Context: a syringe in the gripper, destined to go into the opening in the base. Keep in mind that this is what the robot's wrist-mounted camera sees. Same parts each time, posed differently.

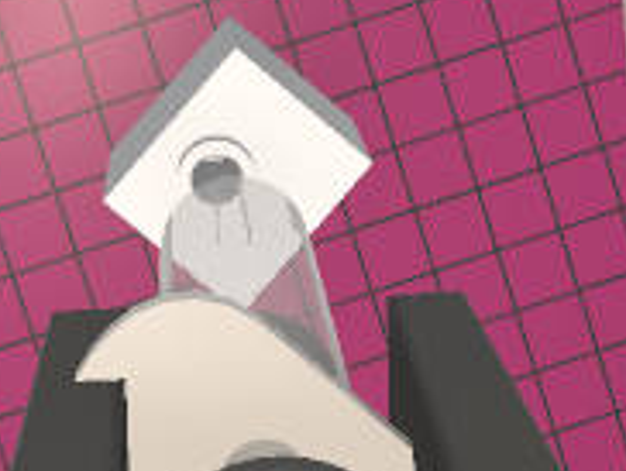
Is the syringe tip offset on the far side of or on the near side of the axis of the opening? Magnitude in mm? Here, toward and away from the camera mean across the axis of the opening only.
0 mm
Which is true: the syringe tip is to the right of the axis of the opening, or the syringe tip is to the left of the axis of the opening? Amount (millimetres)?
2 mm right
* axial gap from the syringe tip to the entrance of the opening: 3 mm

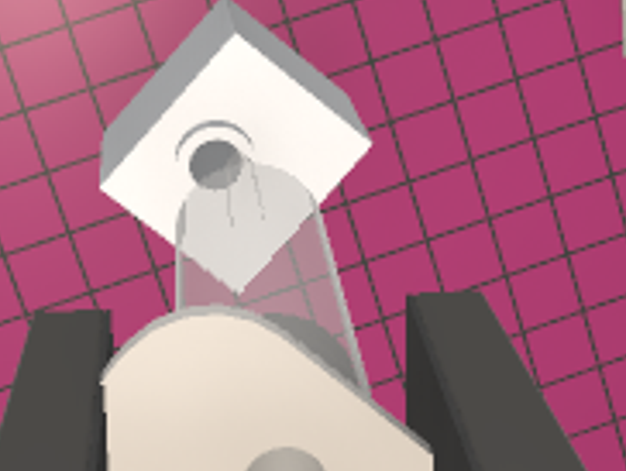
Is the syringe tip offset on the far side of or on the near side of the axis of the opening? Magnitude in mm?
1 mm to the far side
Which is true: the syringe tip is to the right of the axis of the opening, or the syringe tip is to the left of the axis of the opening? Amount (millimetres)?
4 mm right
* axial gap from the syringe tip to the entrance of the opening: 0 mm

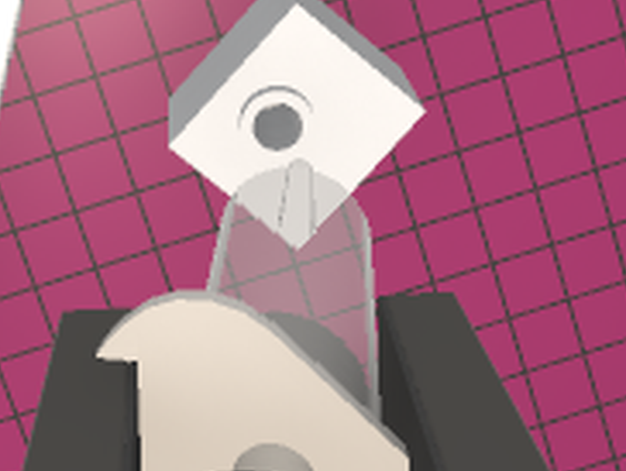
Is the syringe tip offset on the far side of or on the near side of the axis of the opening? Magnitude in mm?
3 mm to the far side
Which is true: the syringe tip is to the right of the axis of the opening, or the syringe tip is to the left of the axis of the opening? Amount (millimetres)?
2 mm right
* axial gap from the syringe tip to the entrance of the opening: 11 mm

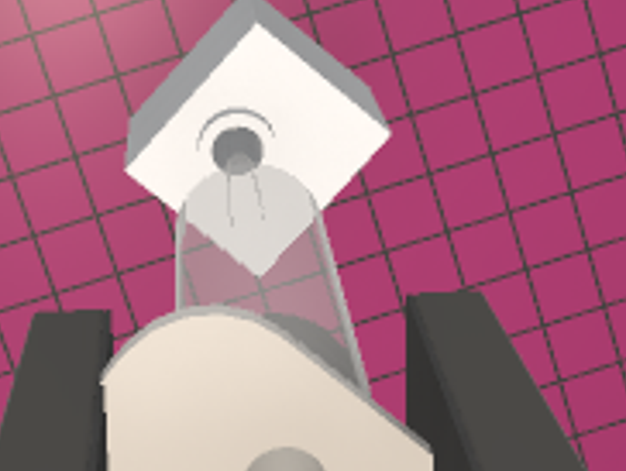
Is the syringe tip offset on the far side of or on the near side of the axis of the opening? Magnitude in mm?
0 mm
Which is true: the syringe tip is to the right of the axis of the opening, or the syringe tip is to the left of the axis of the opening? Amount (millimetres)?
0 mm
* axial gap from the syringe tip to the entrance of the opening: 5 mm

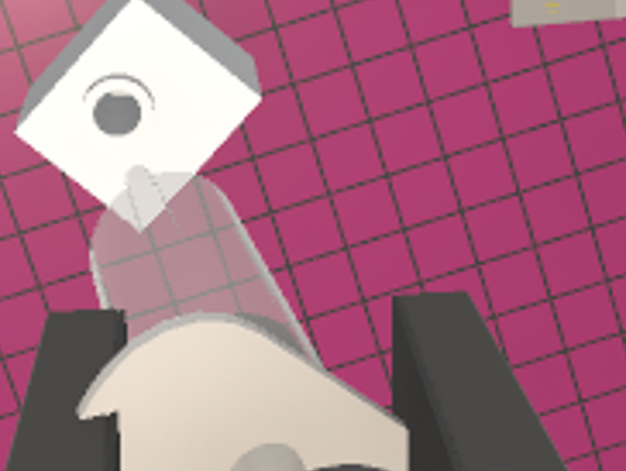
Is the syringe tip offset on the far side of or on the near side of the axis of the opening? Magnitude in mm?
1 mm to the far side
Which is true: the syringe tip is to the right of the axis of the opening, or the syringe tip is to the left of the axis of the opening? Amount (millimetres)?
5 mm right
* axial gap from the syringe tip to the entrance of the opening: 20 mm

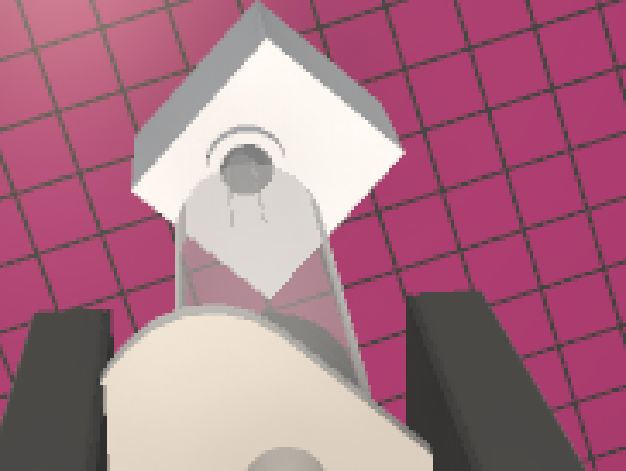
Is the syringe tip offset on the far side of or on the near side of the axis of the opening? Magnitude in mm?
1 mm to the near side
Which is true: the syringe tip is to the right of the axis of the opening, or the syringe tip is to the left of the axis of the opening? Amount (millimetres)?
1 mm left
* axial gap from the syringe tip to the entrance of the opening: 0 mm

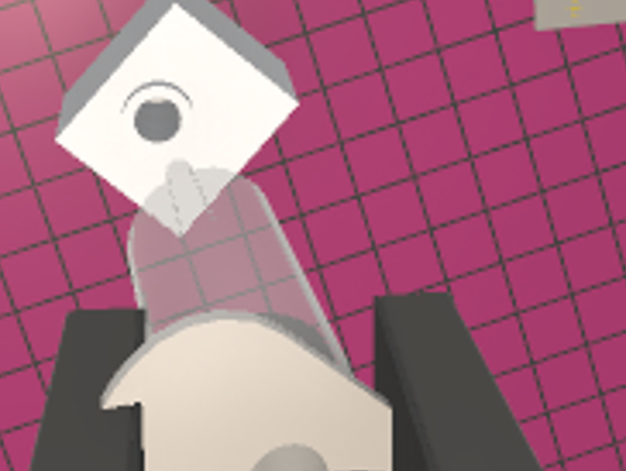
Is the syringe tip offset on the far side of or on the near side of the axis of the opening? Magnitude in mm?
2 mm to the near side
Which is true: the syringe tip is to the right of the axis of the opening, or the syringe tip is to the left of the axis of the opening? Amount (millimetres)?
3 mm right
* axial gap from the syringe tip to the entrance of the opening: 22 mm
